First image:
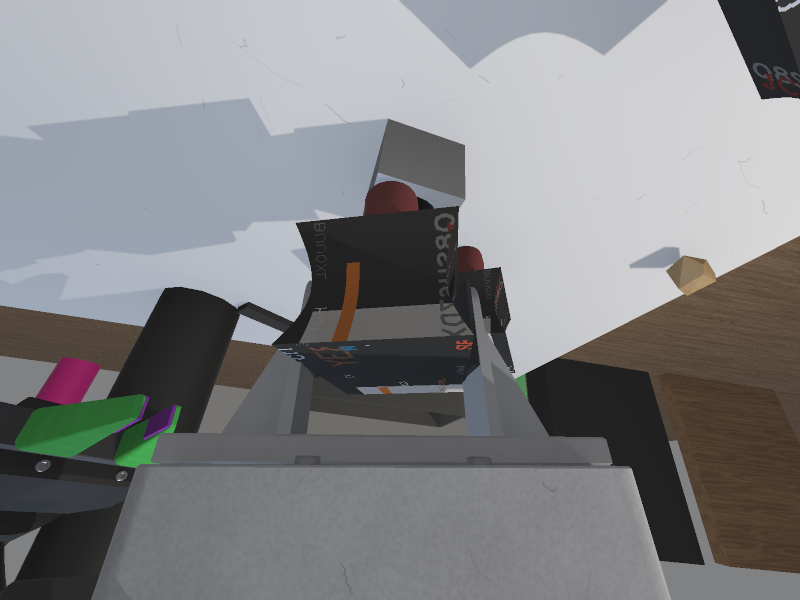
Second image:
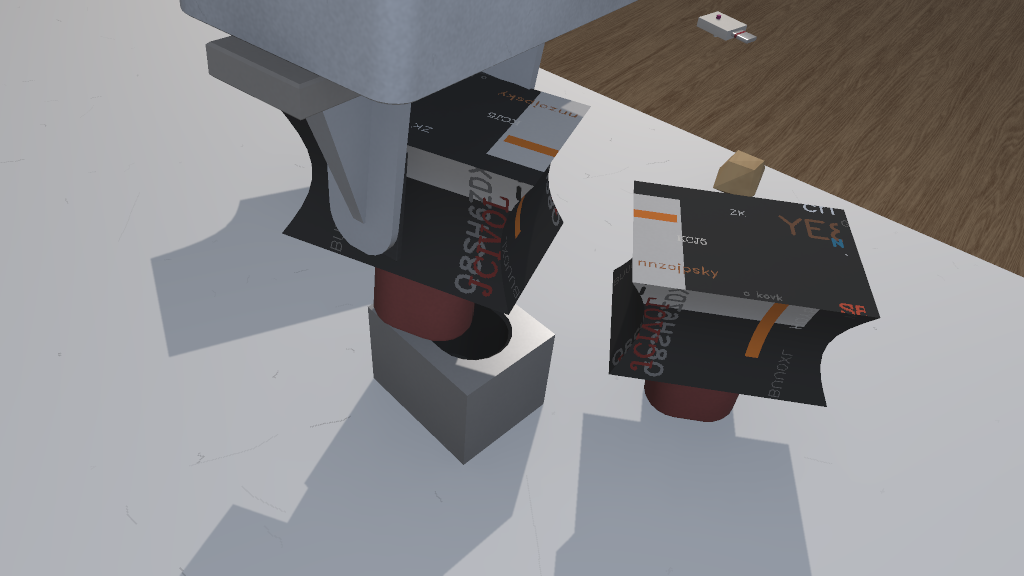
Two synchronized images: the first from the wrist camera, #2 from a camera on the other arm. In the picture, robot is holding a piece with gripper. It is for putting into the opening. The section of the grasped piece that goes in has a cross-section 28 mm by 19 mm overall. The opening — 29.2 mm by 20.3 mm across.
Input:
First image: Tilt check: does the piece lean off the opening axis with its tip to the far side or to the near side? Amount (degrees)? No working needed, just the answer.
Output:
near side, 1 deg
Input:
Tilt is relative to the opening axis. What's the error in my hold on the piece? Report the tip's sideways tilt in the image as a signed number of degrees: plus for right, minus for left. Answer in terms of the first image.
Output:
-6°
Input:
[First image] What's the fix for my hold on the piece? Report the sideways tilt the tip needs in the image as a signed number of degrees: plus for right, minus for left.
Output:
6°
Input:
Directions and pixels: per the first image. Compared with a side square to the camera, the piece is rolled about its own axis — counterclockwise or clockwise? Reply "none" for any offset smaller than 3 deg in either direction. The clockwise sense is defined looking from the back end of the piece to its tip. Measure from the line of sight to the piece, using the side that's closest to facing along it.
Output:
counterclockwise
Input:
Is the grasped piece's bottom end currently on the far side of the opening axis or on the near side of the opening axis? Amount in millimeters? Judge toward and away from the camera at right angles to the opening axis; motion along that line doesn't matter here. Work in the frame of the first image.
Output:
near side, 9.3 mm
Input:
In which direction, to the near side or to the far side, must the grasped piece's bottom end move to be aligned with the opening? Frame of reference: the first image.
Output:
far side
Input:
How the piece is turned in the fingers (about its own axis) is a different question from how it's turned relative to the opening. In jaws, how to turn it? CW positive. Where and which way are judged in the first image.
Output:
+13°
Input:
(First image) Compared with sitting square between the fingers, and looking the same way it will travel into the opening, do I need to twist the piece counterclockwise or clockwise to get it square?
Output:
clockwise
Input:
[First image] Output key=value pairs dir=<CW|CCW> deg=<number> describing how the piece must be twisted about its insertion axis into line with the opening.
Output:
dir=CW deg=25
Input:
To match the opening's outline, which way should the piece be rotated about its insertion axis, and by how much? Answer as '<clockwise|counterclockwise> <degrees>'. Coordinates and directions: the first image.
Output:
clockwise 25
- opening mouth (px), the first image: x=405, y=224
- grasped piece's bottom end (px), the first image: x=393, y=208
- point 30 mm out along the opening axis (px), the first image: x=397, y=287
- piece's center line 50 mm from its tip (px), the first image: x=391, y=332
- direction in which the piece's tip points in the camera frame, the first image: [0.00, -0.88, 0.47]
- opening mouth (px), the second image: x=461, y=320
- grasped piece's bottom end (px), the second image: x=422, y=313
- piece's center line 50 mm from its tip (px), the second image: x=438, y=153
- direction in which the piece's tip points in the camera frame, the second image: [-0.15, 0.77, 0.62]
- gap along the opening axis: 1.2 mm
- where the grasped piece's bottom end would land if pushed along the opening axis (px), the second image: x=422, y=316
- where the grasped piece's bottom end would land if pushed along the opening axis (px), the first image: x=393, y=205
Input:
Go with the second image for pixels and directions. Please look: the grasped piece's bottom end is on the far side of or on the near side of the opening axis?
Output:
far side
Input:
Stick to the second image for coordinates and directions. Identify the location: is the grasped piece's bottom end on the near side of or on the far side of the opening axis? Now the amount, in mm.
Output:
far side, 1.4 mm
